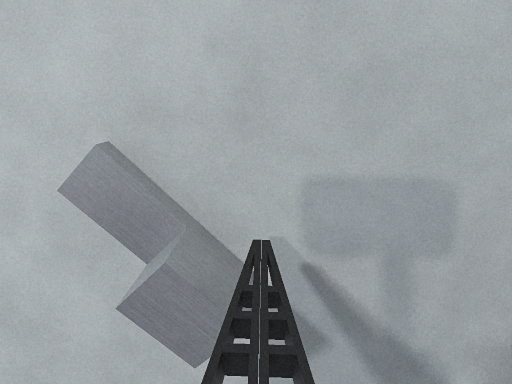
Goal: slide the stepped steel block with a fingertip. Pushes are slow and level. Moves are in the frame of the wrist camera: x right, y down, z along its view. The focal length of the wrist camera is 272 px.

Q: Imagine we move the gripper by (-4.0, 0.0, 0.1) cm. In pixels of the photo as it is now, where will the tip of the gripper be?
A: (177, 243)

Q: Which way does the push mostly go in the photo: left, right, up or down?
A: left

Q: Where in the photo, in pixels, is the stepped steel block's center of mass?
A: (177, 265)

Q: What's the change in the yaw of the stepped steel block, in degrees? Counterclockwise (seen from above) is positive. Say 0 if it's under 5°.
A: 15
